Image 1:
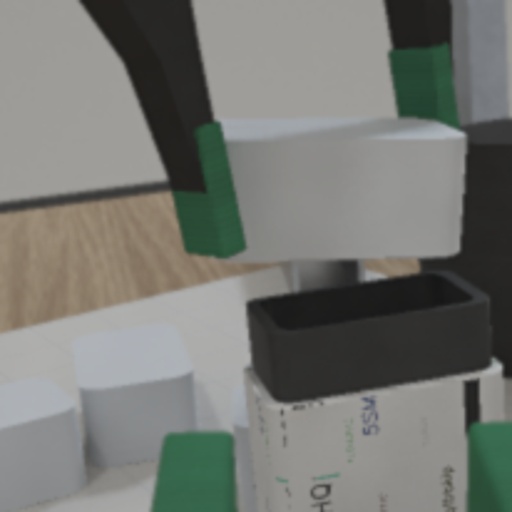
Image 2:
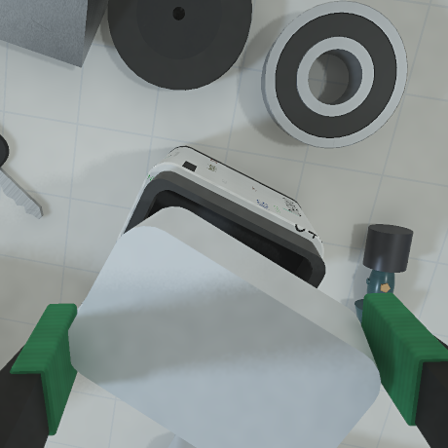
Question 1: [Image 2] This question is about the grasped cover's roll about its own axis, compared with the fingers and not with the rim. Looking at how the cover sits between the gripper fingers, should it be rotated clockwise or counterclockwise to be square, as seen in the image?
Counterclockwise
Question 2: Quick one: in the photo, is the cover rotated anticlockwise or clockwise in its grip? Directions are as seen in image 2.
It's rotated clockwise in its grip.
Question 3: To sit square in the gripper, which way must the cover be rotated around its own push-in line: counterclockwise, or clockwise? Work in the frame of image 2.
It must be rotated counterclockwise, by 32 degrees.
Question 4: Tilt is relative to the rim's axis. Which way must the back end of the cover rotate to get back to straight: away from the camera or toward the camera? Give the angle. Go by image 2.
Away from the camera, 3°
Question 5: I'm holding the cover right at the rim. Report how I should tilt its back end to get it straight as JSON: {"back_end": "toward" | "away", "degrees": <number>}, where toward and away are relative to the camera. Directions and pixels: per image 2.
{"back_end": "away", "degrees": 3}
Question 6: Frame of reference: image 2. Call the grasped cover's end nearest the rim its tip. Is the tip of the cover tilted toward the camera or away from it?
away
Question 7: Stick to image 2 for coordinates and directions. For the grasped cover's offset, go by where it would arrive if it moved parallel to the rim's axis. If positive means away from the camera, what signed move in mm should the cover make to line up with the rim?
-8.2 mm
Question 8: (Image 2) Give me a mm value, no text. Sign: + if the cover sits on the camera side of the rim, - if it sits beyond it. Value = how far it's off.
-8.2
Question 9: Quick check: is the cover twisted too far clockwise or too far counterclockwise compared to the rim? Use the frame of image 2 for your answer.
clockwise
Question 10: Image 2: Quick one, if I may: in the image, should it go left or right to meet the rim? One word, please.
left
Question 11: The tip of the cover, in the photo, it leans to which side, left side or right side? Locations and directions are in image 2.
right
